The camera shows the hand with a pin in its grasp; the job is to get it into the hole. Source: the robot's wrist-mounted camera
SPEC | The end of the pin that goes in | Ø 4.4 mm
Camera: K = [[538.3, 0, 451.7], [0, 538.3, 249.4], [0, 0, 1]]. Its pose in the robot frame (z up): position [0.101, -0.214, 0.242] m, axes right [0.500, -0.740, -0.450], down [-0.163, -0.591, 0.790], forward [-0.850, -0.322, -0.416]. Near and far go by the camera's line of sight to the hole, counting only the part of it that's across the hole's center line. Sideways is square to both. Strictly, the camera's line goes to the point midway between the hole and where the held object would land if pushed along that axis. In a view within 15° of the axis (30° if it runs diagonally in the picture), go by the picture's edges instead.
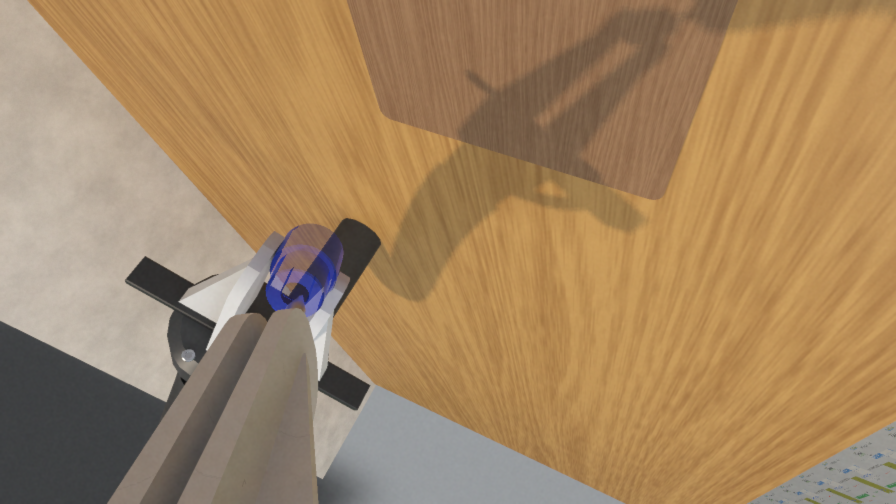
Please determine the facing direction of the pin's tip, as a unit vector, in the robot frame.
[-0.72, 0.00, -0.69]
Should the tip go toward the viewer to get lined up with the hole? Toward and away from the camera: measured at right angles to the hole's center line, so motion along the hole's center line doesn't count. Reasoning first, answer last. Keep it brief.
Tip at [301, 295], hole at [294, 294]
Gap along the axis ≈ 2.8 mm
Pushed straight in, it lands at [303, 289]
Its miss has a component of 7.9 px toward the viewer
Scale that way ≈ 3.7 px/mm
Offset = 7.9 / 3.7 = 2.1 mm
=> no
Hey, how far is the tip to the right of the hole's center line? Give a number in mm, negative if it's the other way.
1.5
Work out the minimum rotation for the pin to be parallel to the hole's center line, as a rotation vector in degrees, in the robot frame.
[0, 0, 0]
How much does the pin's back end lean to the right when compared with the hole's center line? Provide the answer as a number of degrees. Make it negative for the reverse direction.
0
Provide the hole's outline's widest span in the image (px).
29
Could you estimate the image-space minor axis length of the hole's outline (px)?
24
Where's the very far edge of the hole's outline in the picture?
[290, 306]
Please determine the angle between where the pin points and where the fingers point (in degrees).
0
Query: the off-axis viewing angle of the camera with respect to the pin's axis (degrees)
32
